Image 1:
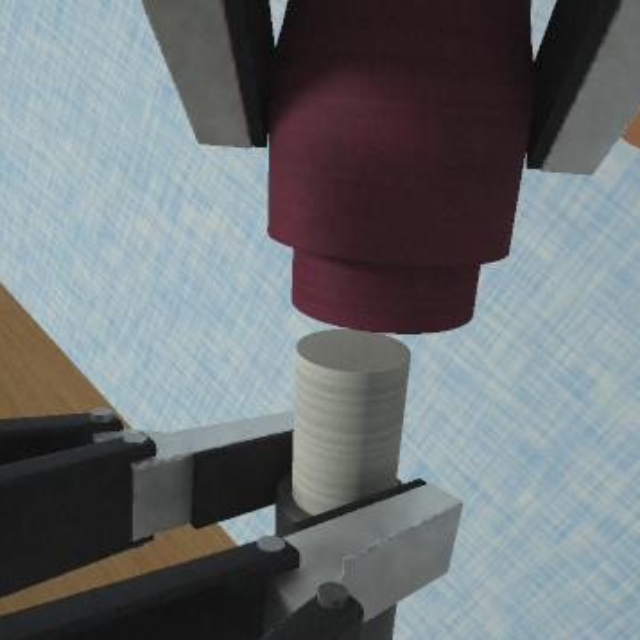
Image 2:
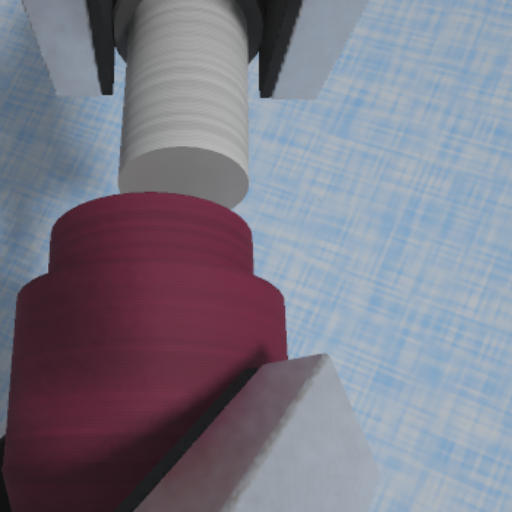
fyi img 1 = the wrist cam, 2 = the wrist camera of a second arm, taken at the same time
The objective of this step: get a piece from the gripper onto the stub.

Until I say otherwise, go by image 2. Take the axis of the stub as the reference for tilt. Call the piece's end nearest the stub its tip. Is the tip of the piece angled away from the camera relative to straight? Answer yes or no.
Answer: no
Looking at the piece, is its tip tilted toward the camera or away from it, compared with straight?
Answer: toward
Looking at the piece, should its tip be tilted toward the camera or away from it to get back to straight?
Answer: away
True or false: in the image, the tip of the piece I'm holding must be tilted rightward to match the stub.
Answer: True
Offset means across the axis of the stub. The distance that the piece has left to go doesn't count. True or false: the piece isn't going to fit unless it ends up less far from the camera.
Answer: True
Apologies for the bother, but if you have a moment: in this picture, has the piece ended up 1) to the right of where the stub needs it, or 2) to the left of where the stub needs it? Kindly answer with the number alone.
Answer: 2
